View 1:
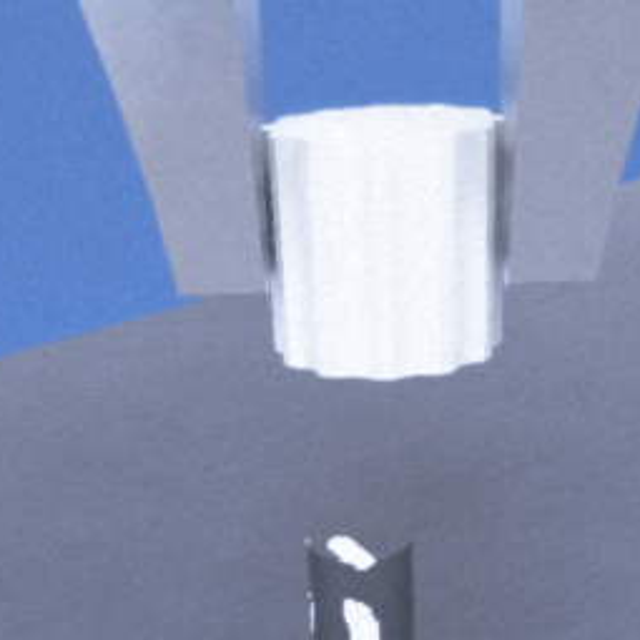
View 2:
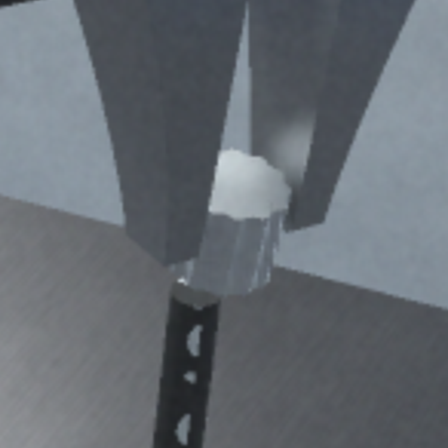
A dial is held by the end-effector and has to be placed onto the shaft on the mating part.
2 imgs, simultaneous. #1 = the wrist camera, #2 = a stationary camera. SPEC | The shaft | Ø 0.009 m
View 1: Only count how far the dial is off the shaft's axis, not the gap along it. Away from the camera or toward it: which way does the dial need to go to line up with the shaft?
toward

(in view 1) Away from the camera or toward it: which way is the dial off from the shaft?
away

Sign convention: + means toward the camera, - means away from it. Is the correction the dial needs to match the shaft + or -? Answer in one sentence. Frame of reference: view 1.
The correction is +.

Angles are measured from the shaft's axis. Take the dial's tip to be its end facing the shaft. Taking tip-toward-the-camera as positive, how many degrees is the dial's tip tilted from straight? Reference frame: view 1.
7 degrees

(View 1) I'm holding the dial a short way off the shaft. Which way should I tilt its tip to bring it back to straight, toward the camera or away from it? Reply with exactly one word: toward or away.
away

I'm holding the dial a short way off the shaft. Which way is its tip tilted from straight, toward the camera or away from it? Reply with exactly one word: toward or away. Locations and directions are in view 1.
toward

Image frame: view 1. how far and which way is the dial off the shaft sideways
2.9 mm right
